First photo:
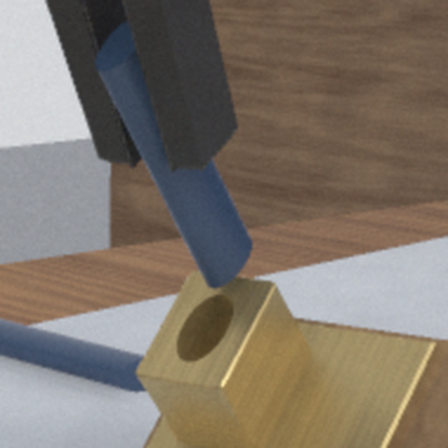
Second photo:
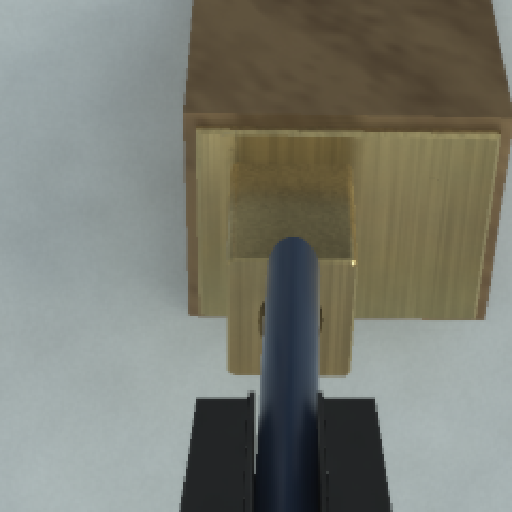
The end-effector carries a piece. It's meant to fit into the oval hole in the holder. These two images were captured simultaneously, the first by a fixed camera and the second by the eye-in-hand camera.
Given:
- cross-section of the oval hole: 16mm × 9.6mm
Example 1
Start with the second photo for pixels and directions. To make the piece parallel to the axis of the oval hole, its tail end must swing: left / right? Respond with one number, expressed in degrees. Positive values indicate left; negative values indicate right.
-1.5

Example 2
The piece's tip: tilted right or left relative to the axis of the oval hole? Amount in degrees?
right, 1.5°

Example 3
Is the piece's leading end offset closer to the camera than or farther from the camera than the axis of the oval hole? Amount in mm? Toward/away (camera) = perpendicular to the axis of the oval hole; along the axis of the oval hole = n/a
closer, 13.3 mm

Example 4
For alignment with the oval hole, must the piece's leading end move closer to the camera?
no

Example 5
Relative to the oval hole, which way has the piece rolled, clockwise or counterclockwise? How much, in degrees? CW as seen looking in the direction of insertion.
counterclockwise, 1.2°

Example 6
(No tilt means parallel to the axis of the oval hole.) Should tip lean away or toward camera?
toward

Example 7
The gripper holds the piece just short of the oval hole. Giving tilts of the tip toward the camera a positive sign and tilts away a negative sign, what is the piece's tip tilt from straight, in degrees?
-4.4°
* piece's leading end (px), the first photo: (228, 261)
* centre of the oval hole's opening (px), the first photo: (205, 327)
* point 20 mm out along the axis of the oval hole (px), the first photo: (164, 259)
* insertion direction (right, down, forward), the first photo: [0.45, 0.64, 0.62]
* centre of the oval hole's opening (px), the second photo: (290, 321)
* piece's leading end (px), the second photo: (293, 274)
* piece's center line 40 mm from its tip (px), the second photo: (285, 502)
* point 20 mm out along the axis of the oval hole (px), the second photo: (291, 431)
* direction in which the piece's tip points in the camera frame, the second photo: [0.03, -0.52, 0.85]
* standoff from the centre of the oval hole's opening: 3.3 mm
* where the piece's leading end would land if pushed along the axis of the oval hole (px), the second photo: (292, 257)
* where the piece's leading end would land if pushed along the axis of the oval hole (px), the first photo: (234, 272)
